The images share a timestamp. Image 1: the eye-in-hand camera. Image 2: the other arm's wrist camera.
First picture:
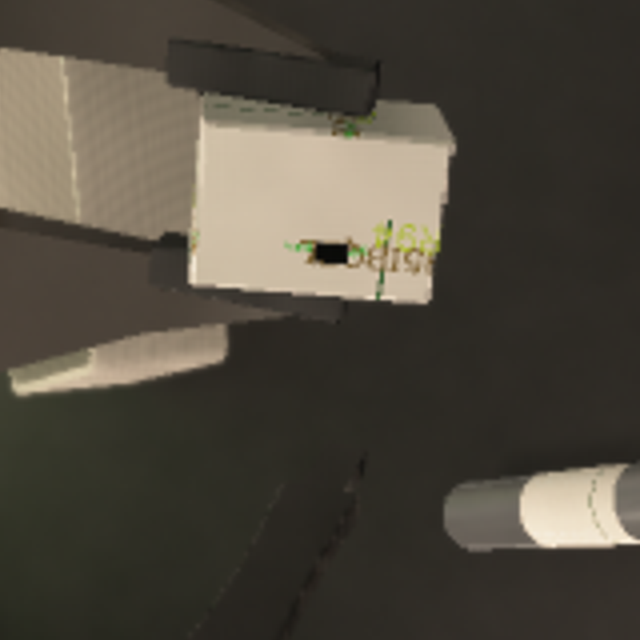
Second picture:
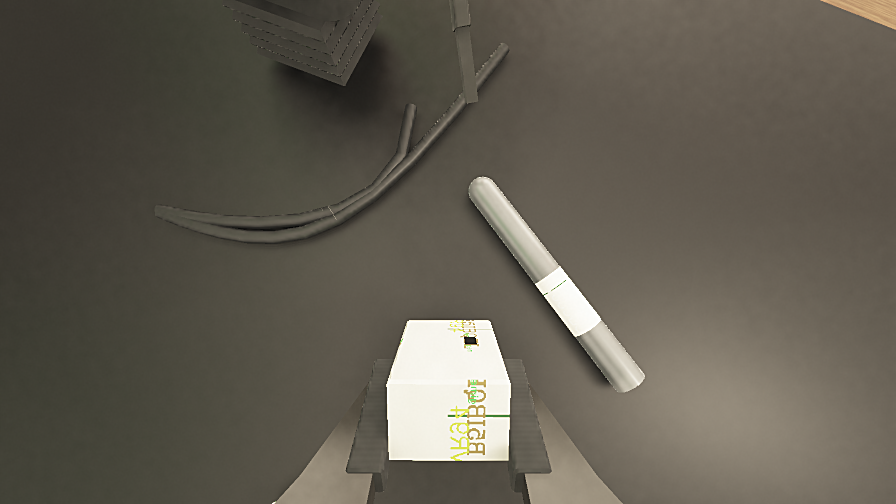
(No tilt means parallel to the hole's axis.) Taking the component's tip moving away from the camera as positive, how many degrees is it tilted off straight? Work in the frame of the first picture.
15°
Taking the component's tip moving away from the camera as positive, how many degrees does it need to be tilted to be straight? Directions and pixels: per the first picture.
-15°
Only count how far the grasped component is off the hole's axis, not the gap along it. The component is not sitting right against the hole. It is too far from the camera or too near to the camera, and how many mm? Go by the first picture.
Too near to the camera, by 1.6 mm.
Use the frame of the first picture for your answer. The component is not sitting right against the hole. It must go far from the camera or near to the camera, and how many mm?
Far from the camera, by 1.6 mm.
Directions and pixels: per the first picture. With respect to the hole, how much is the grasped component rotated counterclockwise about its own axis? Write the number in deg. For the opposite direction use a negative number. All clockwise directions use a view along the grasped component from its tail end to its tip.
3
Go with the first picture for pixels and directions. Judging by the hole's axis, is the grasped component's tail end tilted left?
yes
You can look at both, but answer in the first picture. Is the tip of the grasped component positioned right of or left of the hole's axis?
left
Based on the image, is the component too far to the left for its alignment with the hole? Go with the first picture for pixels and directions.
Yes
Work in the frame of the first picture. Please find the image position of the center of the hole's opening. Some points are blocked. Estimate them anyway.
(331, 253)
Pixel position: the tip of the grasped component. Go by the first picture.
(346, 456)
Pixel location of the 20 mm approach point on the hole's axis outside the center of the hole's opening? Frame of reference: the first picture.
(344, 313)
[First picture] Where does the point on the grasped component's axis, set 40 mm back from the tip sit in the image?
(252, 619)
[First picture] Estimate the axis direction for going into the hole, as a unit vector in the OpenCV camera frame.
[0.01, -0.38, 0.92]
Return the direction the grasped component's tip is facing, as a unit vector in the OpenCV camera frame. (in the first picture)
[0.29, -0.18, 0.94]
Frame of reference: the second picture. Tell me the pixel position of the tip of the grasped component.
(471, 101)
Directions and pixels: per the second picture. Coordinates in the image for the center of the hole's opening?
(470, 340)
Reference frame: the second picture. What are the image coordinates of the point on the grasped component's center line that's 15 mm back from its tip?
(460, 22)
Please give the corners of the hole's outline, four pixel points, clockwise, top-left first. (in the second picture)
(463, 336), (475, 336), (477, 344), (464, 344)
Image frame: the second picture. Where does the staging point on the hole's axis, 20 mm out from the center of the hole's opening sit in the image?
(471, 264)
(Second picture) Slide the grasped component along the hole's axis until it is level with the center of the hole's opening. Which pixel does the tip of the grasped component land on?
(468, 346)
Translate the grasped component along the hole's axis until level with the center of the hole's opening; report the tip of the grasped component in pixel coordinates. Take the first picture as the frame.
(307, 248)
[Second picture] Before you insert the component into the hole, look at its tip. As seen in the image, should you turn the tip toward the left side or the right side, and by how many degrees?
The left side, 9 degrees
